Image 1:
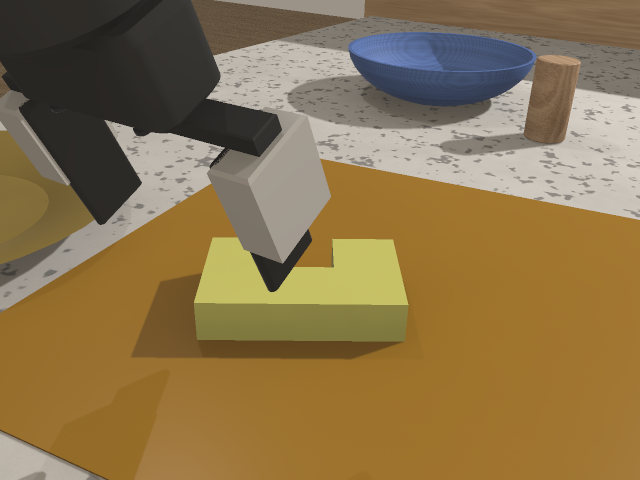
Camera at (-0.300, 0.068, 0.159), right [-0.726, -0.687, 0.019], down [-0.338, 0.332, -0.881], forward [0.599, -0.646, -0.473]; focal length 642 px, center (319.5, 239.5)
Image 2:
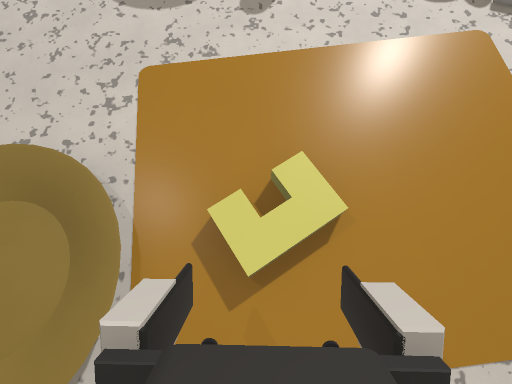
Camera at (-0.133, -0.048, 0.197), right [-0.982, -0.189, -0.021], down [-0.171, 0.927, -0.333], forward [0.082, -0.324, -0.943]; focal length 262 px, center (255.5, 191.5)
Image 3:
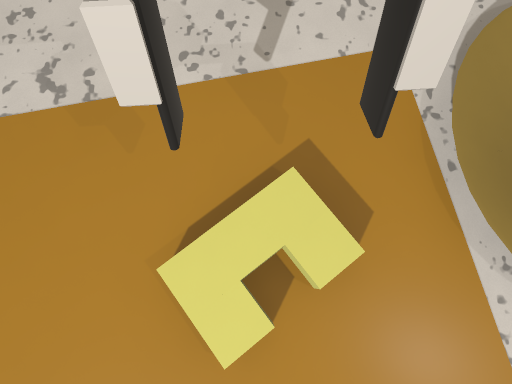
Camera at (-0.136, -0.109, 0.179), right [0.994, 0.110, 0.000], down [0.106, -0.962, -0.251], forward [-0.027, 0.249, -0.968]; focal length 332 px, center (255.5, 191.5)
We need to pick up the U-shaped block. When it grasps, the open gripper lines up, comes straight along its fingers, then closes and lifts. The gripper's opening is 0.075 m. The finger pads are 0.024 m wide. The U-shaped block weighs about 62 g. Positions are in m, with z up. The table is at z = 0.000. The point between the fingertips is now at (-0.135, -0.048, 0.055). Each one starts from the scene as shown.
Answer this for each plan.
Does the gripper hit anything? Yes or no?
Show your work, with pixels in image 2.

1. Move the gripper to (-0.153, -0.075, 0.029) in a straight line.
Path of the gripper's tip: (266, 286) to (301, 247)
Height above the table: 0.055 m to 0.029 m
Nothing is in the way.
Answer: No

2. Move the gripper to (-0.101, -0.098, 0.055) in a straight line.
Path of the gripper's tip: (266, 286) to (224, 184)
Height above the table: 0.055 m to 0.055 m
Nothing is in the way.
Answer: No

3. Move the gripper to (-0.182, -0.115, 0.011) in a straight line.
Path of the gripper's tip: (266, 286) to (343, 203)
Height above the table: 0.055 m to 0.011 m
After 0.069 m, a finger hits the U-shaped block at (270, 234).
Answer: Yes

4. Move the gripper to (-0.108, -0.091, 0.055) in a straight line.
Path of the gripper's tip: (266, 286) to (232, 197)
Height above the table: 0.055 m to 0.055 m
Nothing is in the way.
Answer: No
